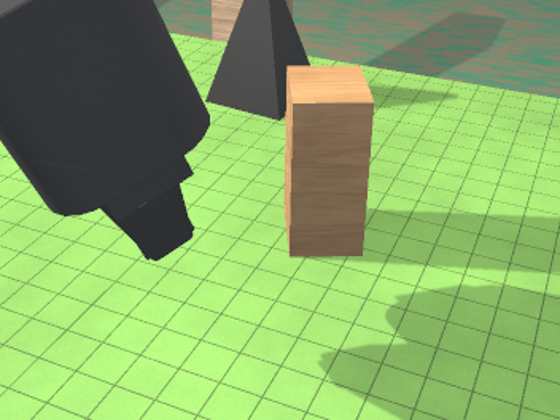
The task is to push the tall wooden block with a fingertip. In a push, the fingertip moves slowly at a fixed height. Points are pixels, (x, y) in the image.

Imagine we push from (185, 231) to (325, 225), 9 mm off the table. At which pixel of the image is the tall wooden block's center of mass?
(324, 161)

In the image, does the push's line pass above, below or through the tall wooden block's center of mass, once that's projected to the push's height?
Below it

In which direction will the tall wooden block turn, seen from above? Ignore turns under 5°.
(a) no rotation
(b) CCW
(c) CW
b
